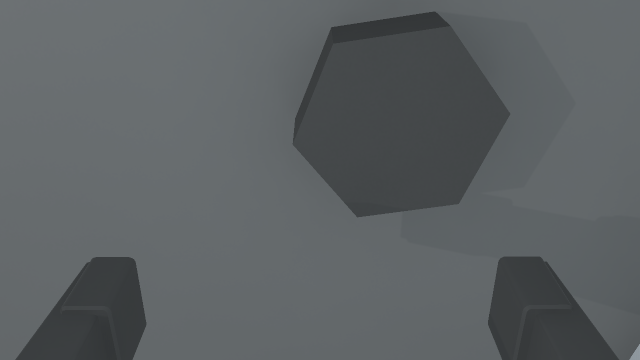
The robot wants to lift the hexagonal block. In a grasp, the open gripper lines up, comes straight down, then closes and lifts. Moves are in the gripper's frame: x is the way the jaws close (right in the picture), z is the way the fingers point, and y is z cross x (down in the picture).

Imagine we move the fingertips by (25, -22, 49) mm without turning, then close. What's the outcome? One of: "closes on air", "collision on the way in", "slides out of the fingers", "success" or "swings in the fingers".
success

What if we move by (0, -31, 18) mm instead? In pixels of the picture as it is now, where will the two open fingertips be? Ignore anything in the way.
(145, 116) and (488, 116)
